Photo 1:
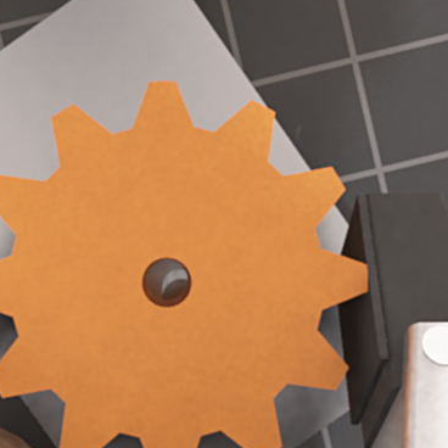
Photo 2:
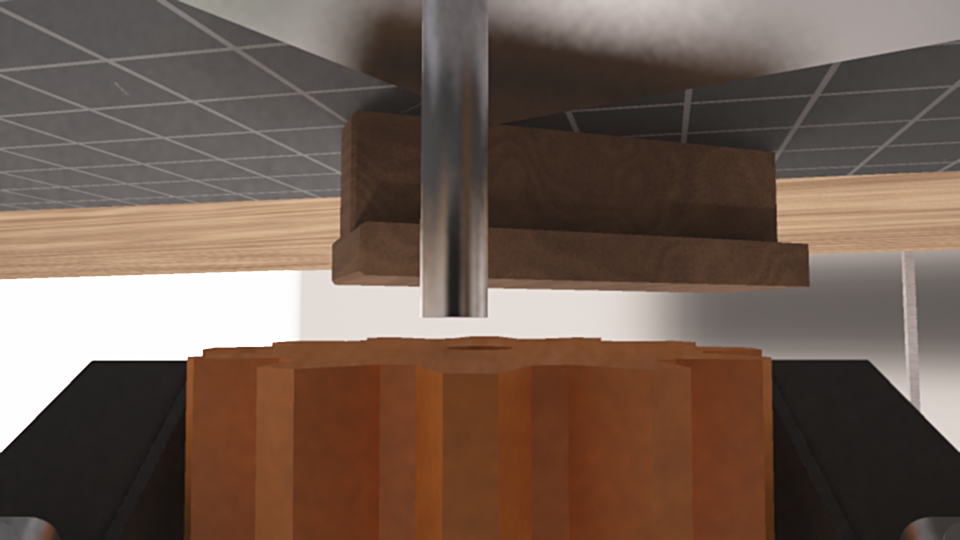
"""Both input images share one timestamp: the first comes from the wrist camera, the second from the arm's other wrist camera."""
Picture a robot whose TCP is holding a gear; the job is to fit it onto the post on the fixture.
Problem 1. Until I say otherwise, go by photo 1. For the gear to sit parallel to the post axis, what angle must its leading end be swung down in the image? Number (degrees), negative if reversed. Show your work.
Leading end at (166, 279)
20 mm back along its center line: (166, 282)
If it were straight, that would be at (167, 288)
The difference has a component of 5.9 px up in the image
At about 8.51 px/mm, that's 5.9 / 8.51 = 0.7 mm
Its back end leans asin(0.7 / 20) = 2° that way, so its leading end points down in the image
So: -2
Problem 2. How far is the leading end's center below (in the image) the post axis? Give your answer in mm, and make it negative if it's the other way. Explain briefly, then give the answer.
Leading end at (166, 279), post at (181, 297)
Gap along the axis ≈ 2.5 mm
Pushed straight on, it lands at (166, 278)
Its miss has a component of 19.2 px up in the image
Scale that way ≈ 7.05 px/mm
Offset = 19.2 / 7.05 = 2.7 mm
So: -2.7
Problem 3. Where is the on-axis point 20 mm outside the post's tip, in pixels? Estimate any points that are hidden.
(184, 309)
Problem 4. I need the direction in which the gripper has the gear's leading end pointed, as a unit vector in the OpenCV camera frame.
[0.00, -0.02, 1.00]
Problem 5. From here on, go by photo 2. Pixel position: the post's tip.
(454, 317)
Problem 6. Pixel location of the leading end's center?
(479, 348)
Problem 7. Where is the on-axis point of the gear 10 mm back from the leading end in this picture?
(479, 467)
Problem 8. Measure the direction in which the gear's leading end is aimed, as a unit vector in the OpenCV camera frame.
[0.00, -1.00, 0.04]
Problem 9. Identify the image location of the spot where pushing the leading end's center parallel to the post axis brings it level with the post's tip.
(480, 318)
